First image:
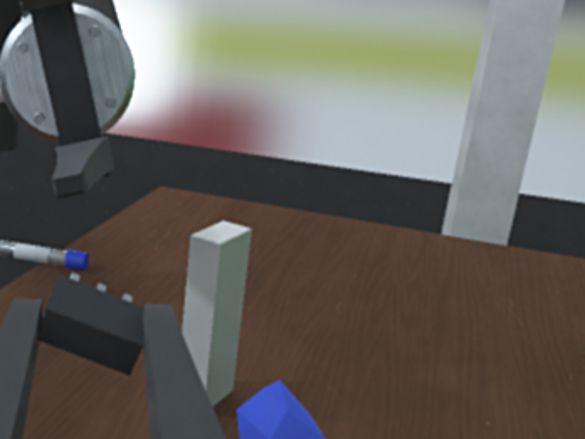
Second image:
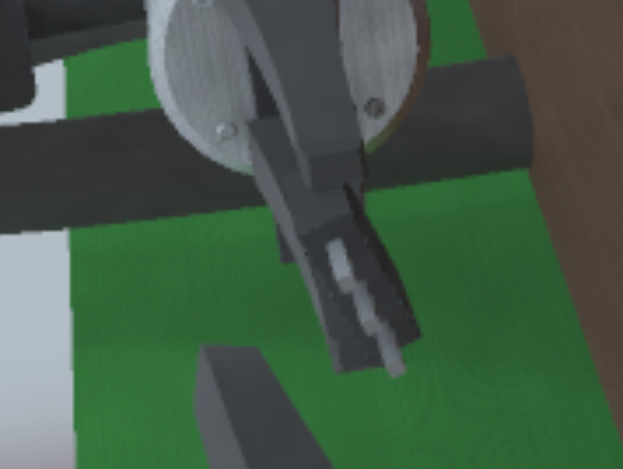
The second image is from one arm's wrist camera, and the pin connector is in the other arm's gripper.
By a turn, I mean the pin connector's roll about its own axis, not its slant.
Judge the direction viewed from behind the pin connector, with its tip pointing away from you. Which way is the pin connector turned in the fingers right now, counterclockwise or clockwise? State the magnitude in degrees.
19 deg clockwise
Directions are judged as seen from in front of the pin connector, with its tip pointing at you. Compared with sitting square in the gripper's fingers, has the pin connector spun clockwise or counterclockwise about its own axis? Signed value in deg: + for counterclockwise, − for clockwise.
19
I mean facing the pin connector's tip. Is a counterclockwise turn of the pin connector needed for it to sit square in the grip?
no
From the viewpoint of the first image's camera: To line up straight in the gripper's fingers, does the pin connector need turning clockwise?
no
